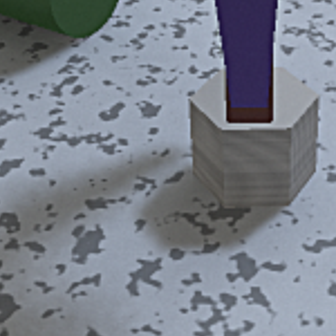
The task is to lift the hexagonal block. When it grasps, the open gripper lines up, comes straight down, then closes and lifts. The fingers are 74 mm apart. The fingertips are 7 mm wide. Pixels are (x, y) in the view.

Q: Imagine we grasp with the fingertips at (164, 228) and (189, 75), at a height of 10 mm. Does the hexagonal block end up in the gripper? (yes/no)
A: no
